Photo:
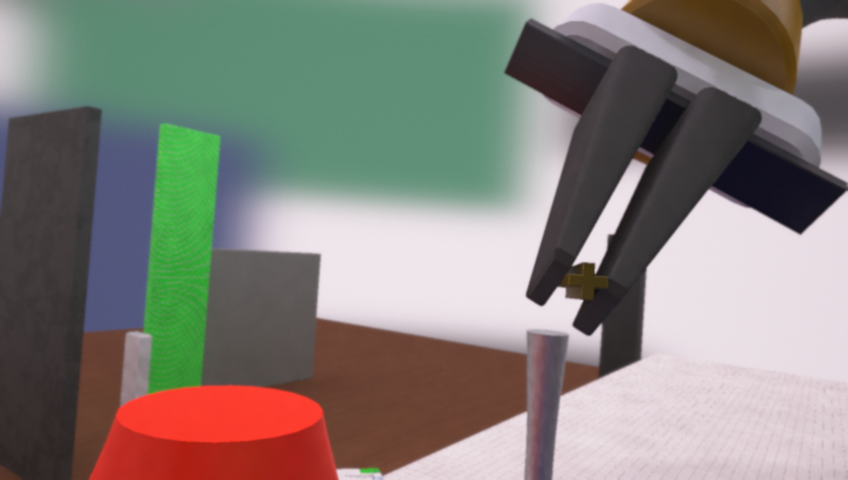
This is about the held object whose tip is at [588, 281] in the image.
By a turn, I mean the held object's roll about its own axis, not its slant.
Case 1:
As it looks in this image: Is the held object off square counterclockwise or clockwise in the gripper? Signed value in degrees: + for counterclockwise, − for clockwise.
28

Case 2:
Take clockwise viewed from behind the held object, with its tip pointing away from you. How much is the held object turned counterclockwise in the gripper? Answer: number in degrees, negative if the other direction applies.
-28
